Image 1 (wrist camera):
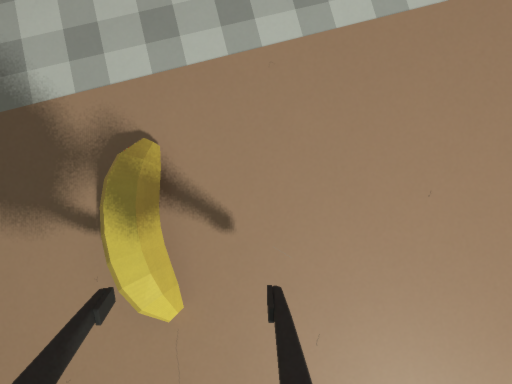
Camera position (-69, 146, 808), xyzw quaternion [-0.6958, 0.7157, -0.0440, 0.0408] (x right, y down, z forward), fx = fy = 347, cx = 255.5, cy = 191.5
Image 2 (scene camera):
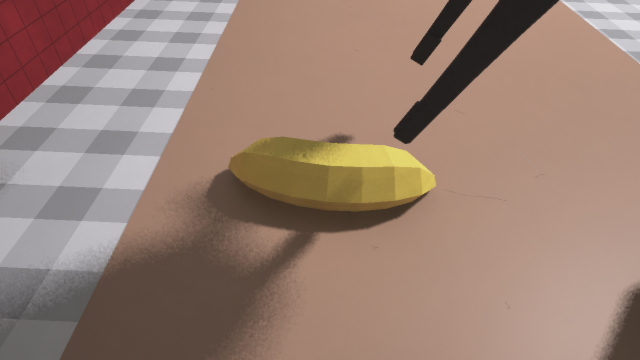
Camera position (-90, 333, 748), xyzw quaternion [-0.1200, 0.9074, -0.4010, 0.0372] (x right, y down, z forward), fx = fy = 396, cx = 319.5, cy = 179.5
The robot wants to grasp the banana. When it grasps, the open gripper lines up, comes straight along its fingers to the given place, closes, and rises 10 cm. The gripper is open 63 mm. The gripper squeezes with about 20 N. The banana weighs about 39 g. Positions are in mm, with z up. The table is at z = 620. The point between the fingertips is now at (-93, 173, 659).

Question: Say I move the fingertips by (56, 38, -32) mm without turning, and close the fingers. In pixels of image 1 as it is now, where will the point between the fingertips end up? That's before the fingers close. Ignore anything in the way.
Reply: (128, 175)

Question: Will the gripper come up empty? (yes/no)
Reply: no

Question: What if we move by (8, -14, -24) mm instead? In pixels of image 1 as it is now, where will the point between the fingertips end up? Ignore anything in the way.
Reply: (228, 266)

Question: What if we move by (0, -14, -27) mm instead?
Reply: (228, 282)

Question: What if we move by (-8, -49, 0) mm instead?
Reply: (309, 308)

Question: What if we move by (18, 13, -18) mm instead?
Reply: (170, 248)

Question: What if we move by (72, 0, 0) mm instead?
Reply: (190, 125)

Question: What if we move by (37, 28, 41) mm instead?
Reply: (77, 195)
